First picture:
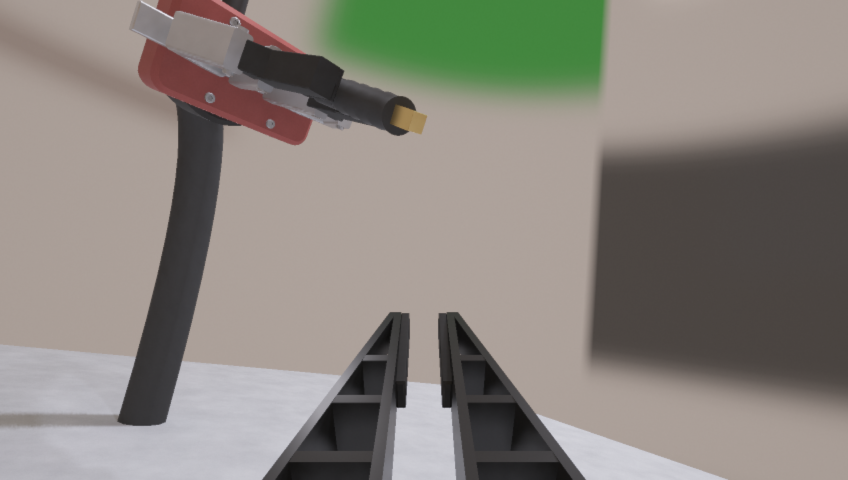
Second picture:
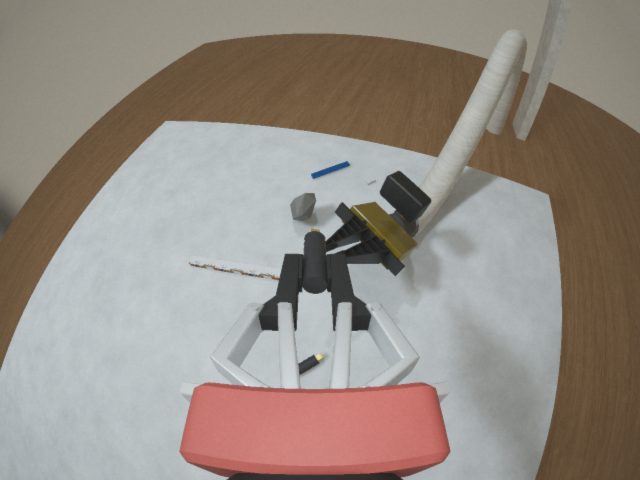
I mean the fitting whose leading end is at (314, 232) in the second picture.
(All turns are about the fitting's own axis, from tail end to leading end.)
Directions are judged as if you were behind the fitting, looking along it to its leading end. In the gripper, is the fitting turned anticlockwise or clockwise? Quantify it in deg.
10 degrees clockwise
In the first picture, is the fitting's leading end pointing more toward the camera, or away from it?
Toward
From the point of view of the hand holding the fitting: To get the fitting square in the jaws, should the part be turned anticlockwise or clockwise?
Anticlockwise
